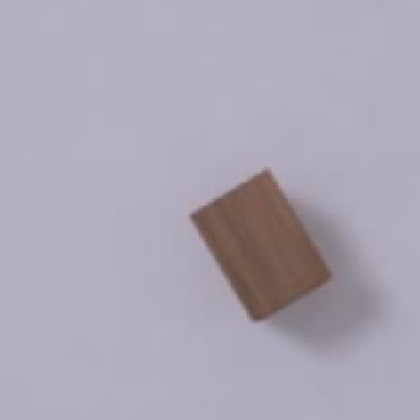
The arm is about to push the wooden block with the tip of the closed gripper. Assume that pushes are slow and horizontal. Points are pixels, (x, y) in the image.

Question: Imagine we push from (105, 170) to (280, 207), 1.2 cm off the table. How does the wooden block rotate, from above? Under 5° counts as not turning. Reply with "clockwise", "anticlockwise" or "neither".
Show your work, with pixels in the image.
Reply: In the image, it goes mostly right.
The center of mass is at (264, 250).
The push's line passes above the center of mass.
Pushing right, above the center of mass, turns it clockwise.
Answer: clockwise
